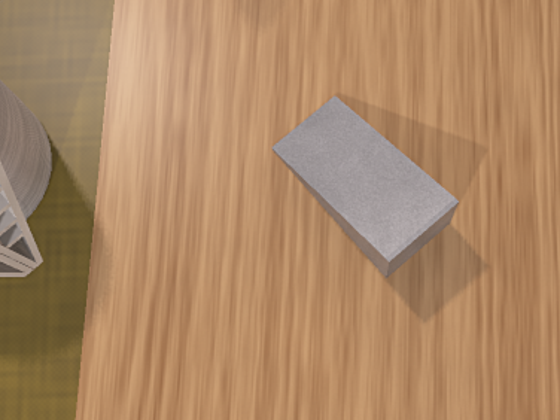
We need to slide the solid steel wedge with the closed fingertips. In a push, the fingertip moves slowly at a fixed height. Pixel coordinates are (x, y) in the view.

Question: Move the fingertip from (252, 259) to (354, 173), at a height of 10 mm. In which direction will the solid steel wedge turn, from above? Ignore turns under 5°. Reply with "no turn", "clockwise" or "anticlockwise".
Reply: clockwise
